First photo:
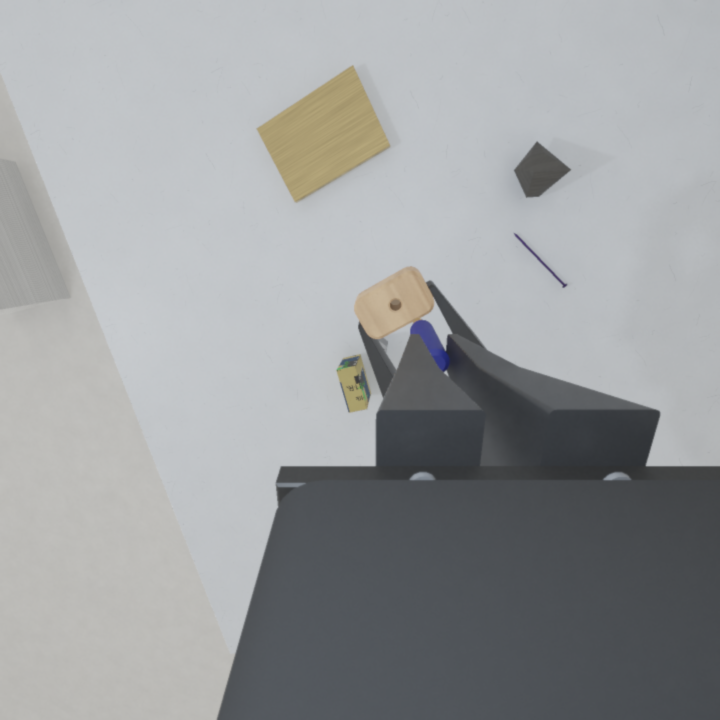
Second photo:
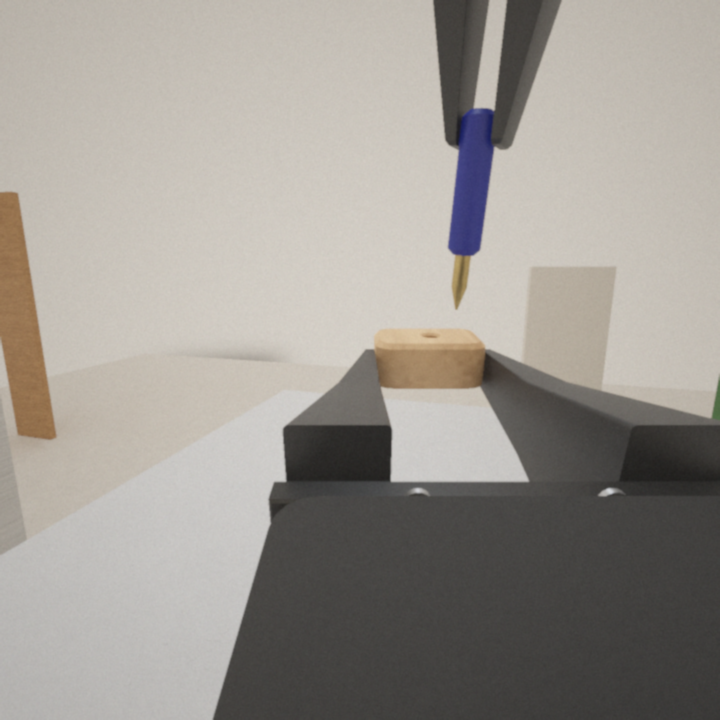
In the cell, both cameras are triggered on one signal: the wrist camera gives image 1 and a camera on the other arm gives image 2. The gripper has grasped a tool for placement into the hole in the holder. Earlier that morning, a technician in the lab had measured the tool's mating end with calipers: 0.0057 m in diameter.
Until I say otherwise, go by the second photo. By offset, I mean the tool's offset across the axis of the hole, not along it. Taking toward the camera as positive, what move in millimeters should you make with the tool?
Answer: -7.3 mm
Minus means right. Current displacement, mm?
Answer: -9.0 mm
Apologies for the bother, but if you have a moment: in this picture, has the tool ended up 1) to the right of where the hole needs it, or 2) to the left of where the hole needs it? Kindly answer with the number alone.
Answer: 1
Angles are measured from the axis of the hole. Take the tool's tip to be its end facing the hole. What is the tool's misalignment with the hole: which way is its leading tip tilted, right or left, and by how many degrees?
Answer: Left, 3 degrees
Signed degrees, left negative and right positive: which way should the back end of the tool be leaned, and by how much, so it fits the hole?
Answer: -3°
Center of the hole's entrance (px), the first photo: (395, 305)
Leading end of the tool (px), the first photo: (416, 318)
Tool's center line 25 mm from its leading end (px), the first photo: (422, 333)
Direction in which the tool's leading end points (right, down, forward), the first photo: [0.01, -0.36, 0.93]
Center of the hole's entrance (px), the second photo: (430, 335)
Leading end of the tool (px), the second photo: (456, 309)
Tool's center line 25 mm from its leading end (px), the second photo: (465, 239)
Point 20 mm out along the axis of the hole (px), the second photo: (433, 284)
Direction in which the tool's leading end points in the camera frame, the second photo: [-0.05, 0.94, 0.33]
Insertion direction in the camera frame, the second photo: [0.00, 0.95, 0.31]
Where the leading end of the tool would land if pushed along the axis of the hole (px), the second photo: (453, 341)
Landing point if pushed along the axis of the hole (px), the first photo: (415, 312)
